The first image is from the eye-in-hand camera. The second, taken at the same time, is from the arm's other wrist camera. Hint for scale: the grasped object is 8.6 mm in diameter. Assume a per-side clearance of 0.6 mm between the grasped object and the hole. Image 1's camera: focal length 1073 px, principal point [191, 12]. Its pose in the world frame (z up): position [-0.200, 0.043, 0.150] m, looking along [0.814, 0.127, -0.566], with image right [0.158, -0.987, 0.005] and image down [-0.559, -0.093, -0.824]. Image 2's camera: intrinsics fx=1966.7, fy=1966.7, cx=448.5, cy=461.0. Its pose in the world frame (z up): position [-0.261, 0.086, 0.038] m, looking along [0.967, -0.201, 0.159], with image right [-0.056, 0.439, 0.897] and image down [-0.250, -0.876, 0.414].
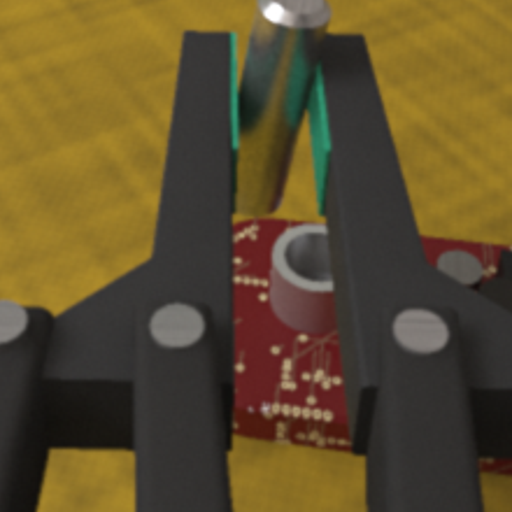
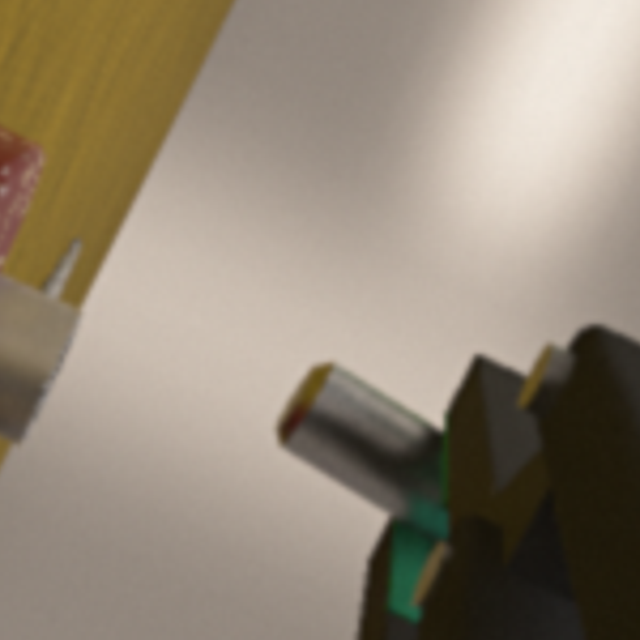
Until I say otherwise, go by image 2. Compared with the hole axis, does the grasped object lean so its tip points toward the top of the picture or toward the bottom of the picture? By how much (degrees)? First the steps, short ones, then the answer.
Tip at [295, 397]
10 mm back along its center line: [394, 459]
If it were straight, that would be at [401, 446]
The difference has a component of 15.0 px toward the bottom of the picture
At about 11.7 px/mm, that's 15.0 / 11.7 = 1.3 mm
Its tail end leans asin(1.3 / 10) = 7° that way, so its tip points toward the top of the picture
=> 7° up
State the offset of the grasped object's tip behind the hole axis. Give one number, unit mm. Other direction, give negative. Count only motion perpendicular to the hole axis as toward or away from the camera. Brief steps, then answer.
Image 2: tip at [295, 397], hole at [52, 379]
Image 1: tip at [248, 198], hole at [317, 256]
Let g be the gap along the axis, d the offset away from image 2's camera, and s the offset downward in image 2
s ≈ -7.3 mm
In image 2 it looks 18.9 mm out along the axis: 1.0 g + 0.04 d = 18.9
In image 1 it looks 6.2 mm out along the axis: 0.68 g + 0.71 d - 0.16 s = 6.2
Solving: g = 19.4 mm, d = -11.5 mm
=> -11.5
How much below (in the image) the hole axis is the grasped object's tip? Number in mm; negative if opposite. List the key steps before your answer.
Tip at [295, 397], hole at [52, 379]
Gap along the axis ≈ 19.3 mm
Pushed straight in, it lands at [83, 299]
Its miss has a component of 85.4 px toward the top of the picture
Scale that way ≈ 11.65 px/mm
Offset = 85.4 / 11.65 = 7.3 mm
=> -7.3
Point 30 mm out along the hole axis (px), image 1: [333, 97]
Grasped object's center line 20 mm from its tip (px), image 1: [276, 80]
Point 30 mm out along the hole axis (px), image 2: [358, 517]
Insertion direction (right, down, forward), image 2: [-0.90, -0.41, -0.16]
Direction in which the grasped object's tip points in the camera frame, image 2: [-0.83, -0.52, -0.19]
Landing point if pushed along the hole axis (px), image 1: [244, 298]
